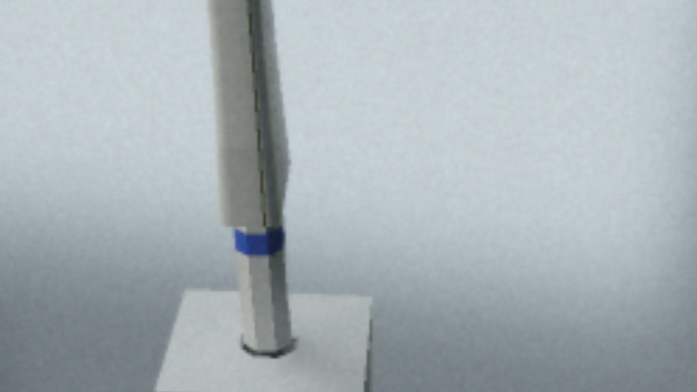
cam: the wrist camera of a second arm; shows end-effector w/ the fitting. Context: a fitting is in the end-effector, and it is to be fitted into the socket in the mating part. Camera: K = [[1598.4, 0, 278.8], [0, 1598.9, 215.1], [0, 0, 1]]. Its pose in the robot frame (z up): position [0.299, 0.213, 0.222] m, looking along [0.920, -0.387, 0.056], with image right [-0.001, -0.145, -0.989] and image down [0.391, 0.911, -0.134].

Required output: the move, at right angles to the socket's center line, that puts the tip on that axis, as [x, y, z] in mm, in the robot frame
[0.0, 0.0, 0.0]
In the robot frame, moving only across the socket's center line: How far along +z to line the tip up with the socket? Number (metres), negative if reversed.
0.0000
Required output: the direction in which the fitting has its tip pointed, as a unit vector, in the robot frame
[0.78, 0.60, -0.16]
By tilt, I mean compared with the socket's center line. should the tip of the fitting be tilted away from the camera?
no
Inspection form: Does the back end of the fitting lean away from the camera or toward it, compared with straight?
The back end leans 2° toward the camera.
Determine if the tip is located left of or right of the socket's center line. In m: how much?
0.0000 m
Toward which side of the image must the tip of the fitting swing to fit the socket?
Left
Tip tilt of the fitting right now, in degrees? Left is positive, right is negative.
-3°
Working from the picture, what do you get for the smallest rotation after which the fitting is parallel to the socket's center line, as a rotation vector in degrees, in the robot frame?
[2, -2, 2]
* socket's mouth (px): x=268, y=341
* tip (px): x=268, y=339
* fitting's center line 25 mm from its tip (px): x=241, y=18
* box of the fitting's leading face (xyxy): [244, 326, 291, 352]
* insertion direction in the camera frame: [0.01, 0.89, 0.45]
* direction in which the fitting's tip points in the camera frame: [0.07, 0.88, 0.48]
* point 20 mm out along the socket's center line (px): x=264, y=87
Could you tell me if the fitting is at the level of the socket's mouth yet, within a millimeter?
yes
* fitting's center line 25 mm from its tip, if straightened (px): x=262, y=13
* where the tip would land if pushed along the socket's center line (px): x=268, y=342
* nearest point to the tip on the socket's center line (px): x=268, y=338
